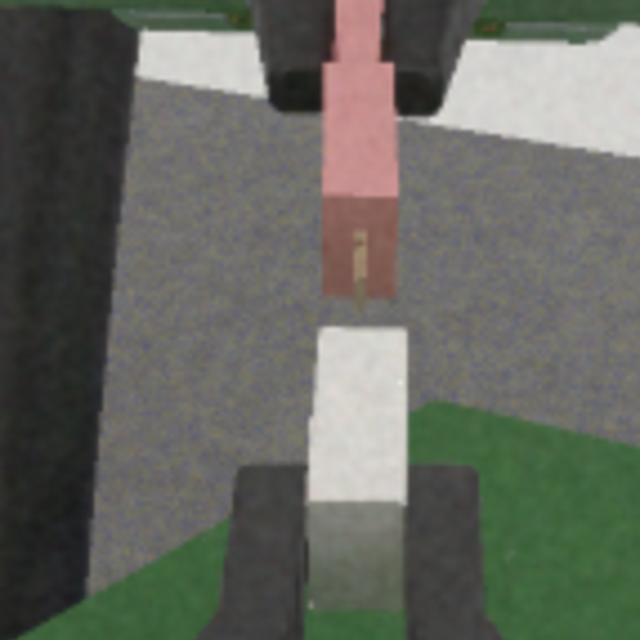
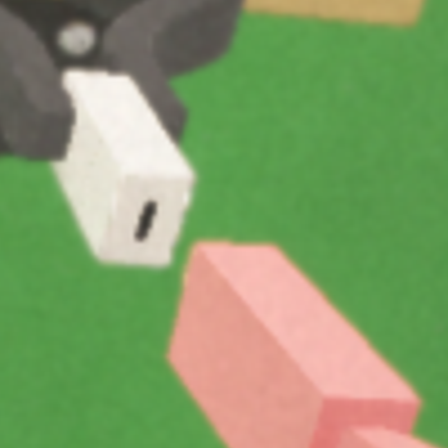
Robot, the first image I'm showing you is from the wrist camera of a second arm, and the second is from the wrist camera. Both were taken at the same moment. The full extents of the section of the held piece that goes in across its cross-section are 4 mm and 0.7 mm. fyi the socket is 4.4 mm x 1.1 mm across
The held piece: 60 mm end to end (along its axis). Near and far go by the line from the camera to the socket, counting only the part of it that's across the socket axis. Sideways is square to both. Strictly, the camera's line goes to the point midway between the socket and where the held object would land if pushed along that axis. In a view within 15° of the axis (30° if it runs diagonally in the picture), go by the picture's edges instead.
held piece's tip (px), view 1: (360, 294)
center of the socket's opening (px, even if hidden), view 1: (363, 379)
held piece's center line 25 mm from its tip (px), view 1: (358, 147)
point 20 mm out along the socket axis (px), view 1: (368, 262)
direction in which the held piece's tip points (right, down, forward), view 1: [0.03, 0.64, -0.76]
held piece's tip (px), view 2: (190, 266)
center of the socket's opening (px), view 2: (146, 220)
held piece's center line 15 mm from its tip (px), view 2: (256, 347)
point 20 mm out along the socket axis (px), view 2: (210, 334)
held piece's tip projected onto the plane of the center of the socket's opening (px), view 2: (155, 206)
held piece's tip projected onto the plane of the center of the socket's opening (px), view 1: (357, 362)

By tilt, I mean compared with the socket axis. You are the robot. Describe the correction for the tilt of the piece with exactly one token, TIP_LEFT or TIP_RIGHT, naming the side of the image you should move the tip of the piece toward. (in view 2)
TIP_RIGHT

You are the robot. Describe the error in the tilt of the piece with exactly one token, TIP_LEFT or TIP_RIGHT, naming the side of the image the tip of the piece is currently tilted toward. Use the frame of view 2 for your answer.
TIP_LEFT

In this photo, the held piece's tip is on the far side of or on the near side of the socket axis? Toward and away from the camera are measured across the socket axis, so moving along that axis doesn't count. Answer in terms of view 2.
near side

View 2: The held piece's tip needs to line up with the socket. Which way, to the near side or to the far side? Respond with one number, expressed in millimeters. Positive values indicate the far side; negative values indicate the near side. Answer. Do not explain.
1

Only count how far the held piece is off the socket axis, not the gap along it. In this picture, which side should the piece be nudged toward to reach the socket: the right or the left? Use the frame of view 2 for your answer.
It should be nudged toward the left.

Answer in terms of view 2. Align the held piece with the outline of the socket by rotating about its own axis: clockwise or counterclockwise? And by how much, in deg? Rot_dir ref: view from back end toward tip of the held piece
clockwise, 1 deg

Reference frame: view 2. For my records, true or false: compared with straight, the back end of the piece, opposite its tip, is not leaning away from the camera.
True

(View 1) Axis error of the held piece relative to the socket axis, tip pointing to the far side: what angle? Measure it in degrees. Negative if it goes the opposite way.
5

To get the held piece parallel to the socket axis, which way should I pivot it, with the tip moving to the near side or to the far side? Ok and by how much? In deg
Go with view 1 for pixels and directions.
near side, 5 deg
